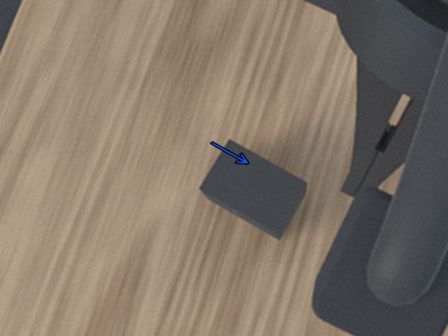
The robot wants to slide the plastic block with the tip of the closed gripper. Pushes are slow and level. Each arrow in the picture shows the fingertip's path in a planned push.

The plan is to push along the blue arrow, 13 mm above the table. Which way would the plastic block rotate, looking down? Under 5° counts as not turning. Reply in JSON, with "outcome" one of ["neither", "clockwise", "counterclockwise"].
{"outcome": "clockwise"}
